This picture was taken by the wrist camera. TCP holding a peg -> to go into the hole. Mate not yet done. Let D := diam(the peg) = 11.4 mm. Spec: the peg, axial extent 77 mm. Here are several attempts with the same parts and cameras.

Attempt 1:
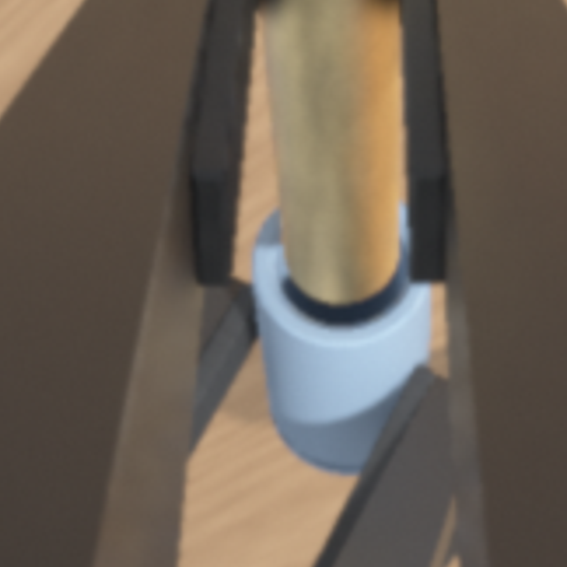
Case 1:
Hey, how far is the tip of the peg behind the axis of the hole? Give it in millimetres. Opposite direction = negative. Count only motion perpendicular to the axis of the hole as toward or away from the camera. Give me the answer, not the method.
-3.0

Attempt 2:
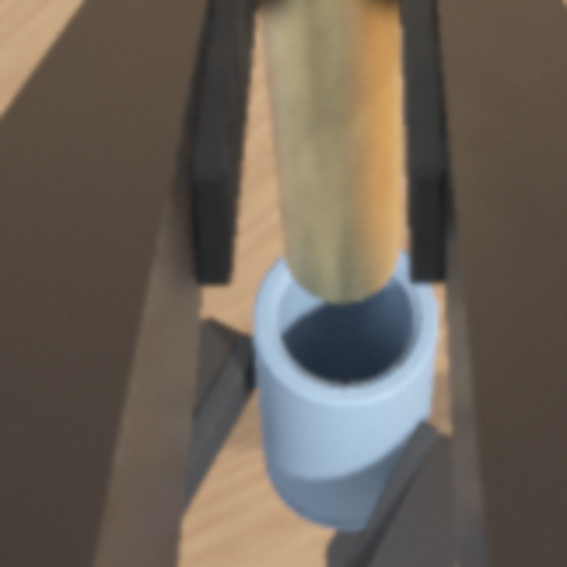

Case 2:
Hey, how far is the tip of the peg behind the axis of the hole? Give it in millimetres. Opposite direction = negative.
3.8

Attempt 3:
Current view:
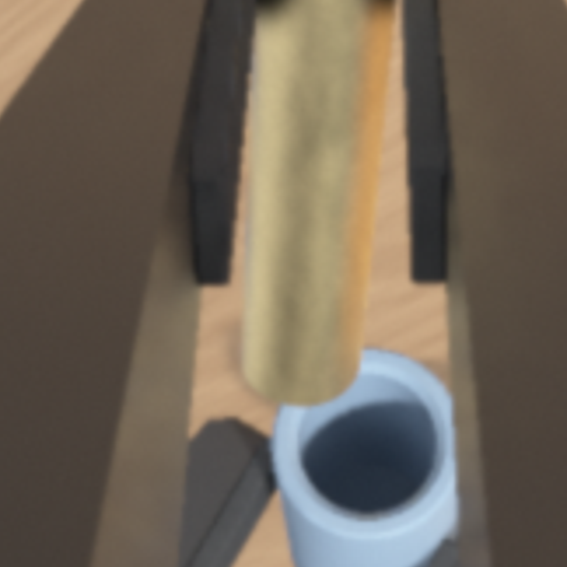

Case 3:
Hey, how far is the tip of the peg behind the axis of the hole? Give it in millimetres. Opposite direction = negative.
5.0

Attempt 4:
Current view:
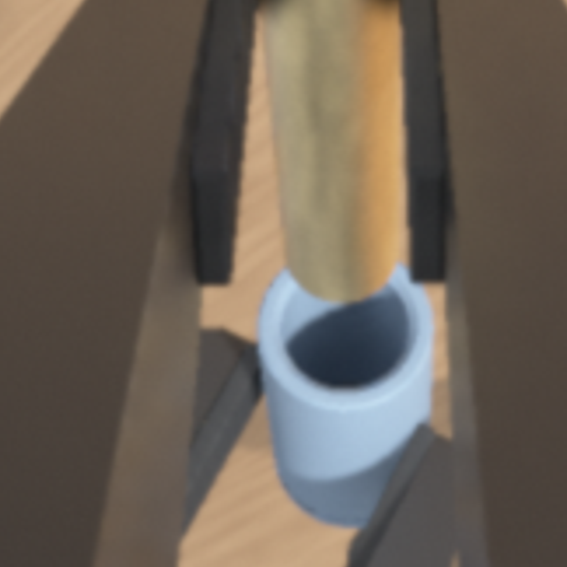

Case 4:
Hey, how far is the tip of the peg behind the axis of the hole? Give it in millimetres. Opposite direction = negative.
0.0

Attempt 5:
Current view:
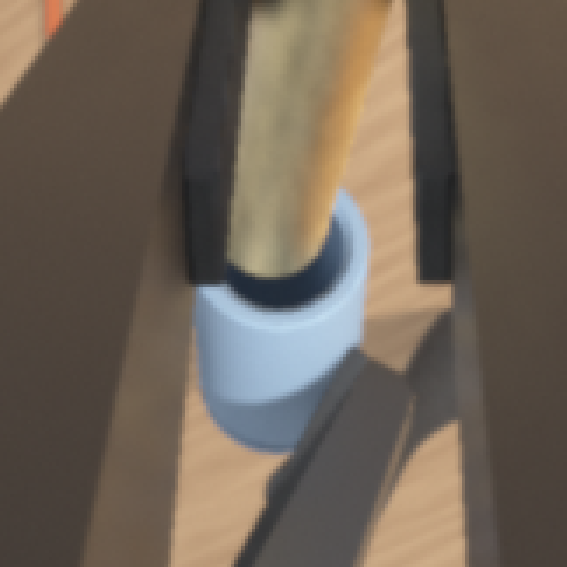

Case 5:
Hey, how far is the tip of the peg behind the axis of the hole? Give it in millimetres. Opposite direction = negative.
-1.4

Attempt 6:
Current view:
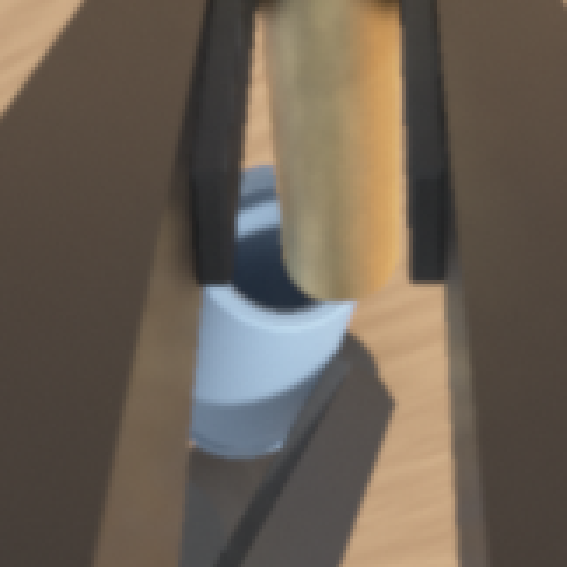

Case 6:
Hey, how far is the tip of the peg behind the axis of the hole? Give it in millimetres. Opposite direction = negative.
-2.6

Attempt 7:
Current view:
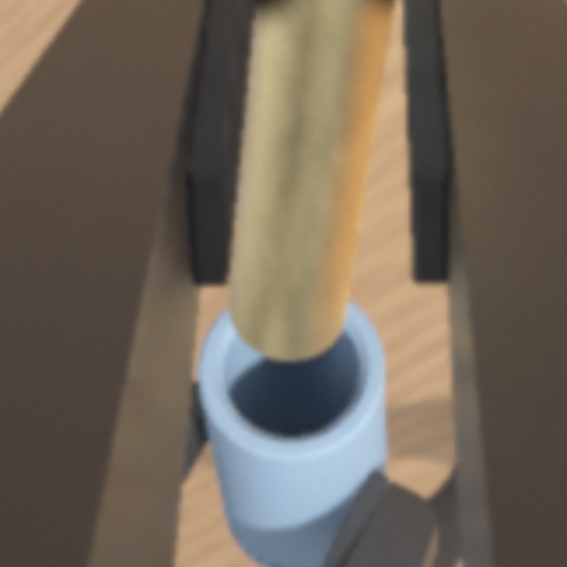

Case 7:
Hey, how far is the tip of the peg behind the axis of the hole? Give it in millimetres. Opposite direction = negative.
1.9

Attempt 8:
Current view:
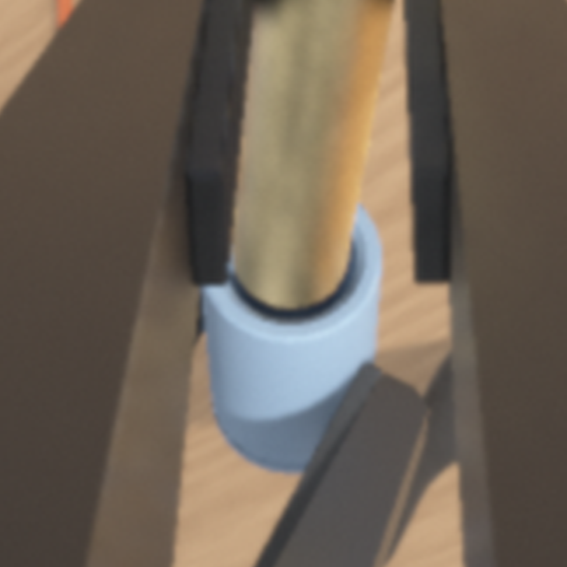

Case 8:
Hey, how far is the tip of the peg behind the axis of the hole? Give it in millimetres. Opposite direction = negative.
-3.1
